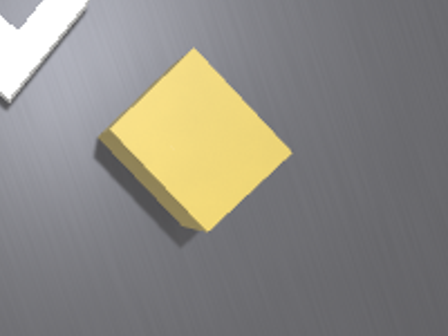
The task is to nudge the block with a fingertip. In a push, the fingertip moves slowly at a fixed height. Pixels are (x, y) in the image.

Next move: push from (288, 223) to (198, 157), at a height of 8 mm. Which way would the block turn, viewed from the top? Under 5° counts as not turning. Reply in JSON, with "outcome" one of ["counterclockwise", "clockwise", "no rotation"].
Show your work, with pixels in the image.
In the image, it goes mostly left.
The center of mass is at (187, 144). Projected to the push's height, it's at (182, 145).
The push's line passes through the center of mass.
Pushing left, through the center of mass, slides it with almost no turn.
Answer: {"outcome": "no rotation"}
